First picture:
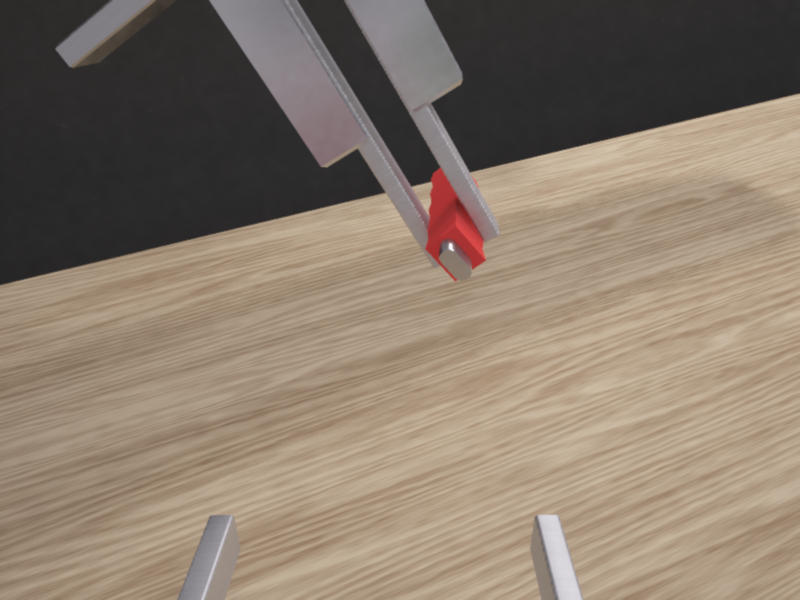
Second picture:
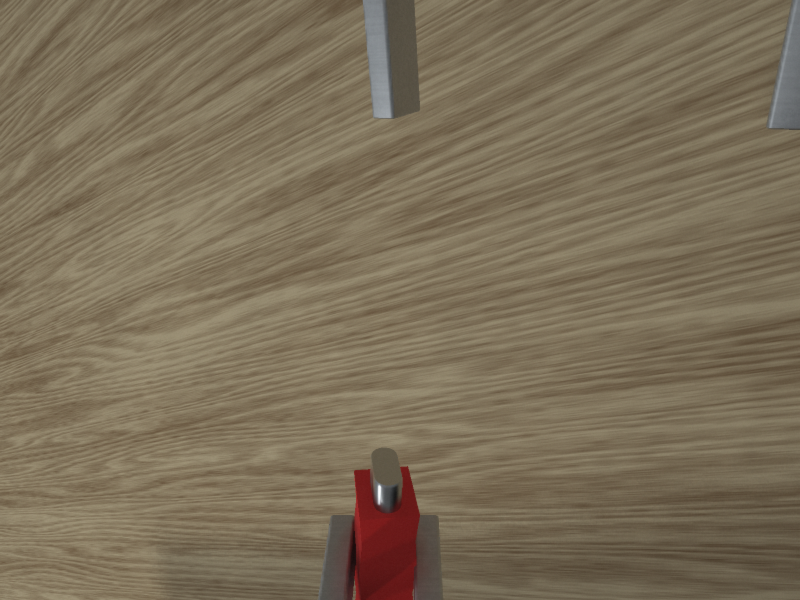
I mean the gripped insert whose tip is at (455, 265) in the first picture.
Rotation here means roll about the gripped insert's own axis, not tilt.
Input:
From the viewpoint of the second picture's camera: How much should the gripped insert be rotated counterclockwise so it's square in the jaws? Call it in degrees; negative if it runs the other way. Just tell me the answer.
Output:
-9
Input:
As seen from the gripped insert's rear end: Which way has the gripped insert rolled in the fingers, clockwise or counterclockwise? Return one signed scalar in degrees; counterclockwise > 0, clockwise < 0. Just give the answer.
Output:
-9
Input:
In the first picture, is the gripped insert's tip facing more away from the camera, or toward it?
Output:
Toward
